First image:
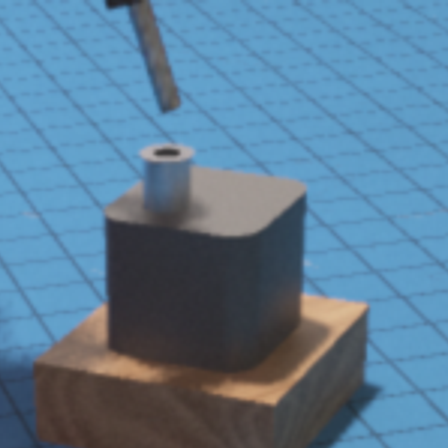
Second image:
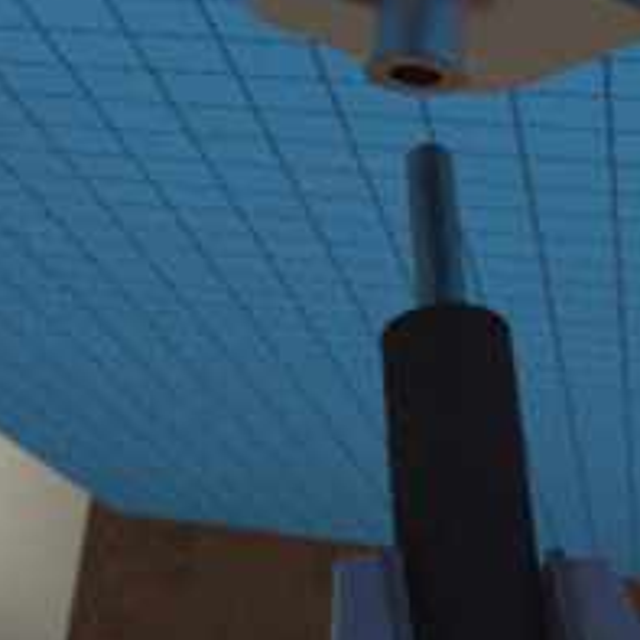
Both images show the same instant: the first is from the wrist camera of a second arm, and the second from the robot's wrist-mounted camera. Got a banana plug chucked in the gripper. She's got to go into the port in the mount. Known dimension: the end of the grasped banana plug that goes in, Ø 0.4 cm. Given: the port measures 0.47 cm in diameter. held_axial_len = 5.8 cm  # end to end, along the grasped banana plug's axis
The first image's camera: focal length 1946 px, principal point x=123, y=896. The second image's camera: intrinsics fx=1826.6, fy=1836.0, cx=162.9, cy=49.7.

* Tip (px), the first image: x=171, y=110
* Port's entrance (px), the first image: x=167, y=153
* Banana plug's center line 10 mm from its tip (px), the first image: x=152, y=48
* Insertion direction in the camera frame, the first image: [0.02, 0.78, 0.62]
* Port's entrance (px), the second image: x=415, y=75
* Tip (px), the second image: x=428, y=152
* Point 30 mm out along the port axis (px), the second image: x=374, y=421
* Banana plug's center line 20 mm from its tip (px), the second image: x=447, y=359
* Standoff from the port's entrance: 6.4 mm
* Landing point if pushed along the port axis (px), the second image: x=436, y=82
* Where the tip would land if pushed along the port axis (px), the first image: x=171, y=149
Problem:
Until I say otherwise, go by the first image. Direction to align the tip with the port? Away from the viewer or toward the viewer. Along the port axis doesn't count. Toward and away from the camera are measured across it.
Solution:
Toward
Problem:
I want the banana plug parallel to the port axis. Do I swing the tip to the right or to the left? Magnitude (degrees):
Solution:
Left, 17.9°
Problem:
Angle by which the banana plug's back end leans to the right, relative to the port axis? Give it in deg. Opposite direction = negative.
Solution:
-17.9
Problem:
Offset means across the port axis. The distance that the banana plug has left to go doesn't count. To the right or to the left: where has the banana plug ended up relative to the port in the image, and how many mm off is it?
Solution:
To the right, 0.8 mm
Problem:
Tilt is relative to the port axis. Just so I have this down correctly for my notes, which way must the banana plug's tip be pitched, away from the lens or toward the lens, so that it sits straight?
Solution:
Away
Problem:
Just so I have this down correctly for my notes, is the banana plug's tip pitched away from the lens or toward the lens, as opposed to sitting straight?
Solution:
Toward
